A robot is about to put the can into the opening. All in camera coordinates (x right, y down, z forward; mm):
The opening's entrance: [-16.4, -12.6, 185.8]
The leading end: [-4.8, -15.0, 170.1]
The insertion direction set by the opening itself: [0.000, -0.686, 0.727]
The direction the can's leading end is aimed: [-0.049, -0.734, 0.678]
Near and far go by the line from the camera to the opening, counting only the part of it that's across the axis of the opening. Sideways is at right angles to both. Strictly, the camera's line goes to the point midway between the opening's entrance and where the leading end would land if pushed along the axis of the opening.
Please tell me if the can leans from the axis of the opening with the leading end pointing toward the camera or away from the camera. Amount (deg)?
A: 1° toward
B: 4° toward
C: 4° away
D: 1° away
B
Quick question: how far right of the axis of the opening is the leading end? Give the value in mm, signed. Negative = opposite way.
10.3
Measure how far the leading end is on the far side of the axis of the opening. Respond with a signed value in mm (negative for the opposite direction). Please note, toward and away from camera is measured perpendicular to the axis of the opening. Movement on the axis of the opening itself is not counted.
-13.5
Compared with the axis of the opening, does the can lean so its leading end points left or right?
left
